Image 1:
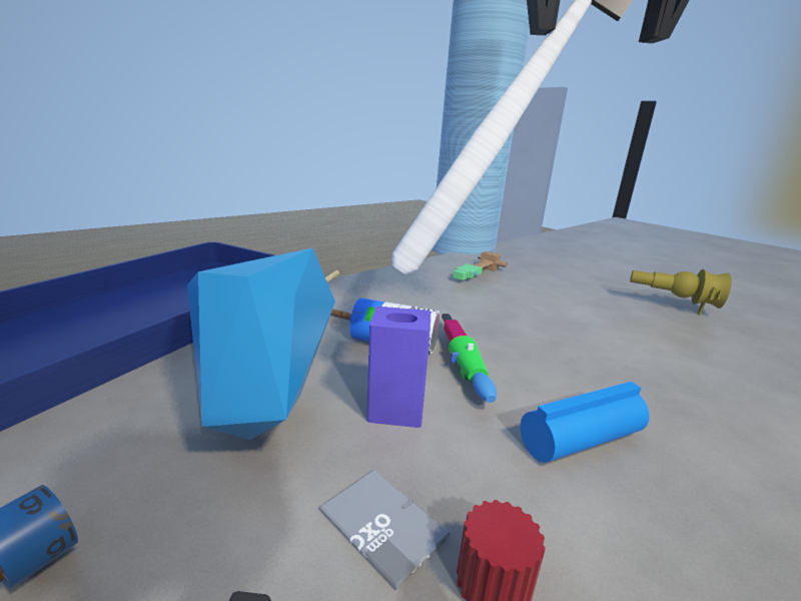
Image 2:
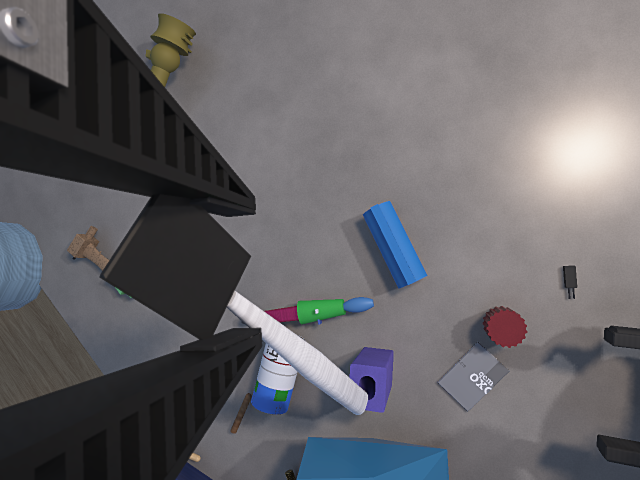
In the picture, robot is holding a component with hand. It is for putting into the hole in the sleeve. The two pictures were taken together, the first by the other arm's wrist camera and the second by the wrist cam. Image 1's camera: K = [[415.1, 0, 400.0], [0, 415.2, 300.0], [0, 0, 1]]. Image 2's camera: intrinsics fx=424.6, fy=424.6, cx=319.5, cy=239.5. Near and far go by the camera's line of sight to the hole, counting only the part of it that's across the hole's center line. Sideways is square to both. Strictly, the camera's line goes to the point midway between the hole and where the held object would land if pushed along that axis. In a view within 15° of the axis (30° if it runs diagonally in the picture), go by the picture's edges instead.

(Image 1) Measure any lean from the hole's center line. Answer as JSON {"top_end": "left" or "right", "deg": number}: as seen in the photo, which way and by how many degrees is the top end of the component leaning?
{"top_end": "right", "deg": 31}

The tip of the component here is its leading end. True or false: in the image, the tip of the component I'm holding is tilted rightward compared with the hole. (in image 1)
False

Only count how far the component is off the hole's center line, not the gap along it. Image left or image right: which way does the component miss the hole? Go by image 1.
Image left

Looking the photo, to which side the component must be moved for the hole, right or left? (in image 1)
Right

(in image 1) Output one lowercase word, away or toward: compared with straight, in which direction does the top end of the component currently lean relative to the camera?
away
